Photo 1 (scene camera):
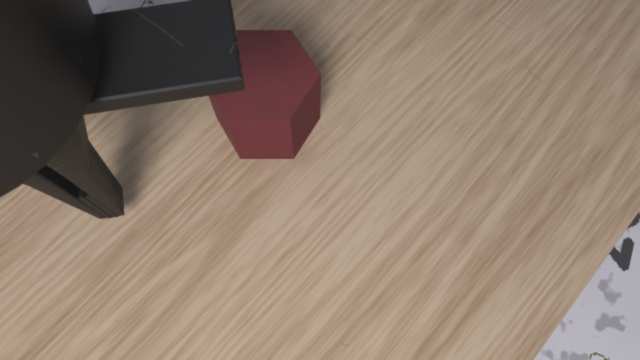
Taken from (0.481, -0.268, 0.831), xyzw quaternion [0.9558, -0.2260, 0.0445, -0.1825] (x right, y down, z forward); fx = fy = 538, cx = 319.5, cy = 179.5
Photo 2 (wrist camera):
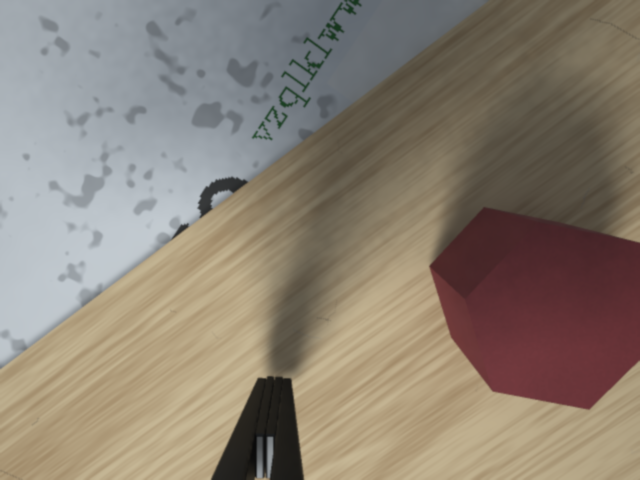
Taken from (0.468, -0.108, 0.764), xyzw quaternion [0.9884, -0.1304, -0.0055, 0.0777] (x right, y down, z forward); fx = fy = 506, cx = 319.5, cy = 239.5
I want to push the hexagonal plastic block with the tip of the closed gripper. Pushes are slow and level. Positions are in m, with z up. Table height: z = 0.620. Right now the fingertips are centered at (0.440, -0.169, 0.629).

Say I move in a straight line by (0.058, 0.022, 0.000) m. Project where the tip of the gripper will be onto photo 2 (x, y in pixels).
(456, 269)

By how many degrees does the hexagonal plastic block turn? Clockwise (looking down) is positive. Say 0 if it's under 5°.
21
